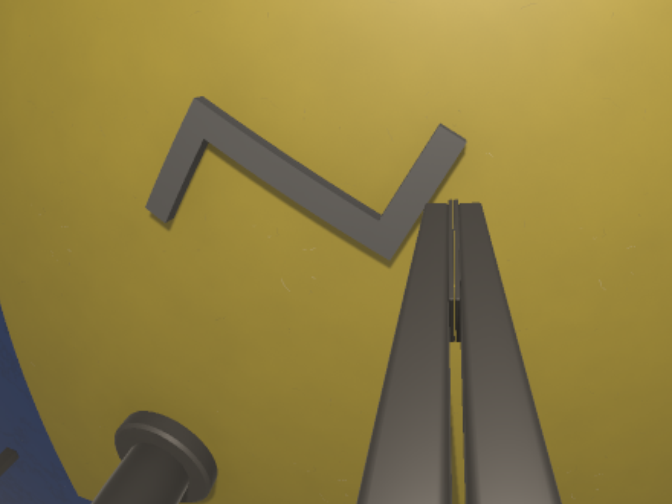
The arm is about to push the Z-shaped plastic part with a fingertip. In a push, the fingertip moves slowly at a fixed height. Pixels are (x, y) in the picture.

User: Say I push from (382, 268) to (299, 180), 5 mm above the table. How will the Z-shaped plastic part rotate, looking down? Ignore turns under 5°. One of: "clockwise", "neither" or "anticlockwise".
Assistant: anticlockwise
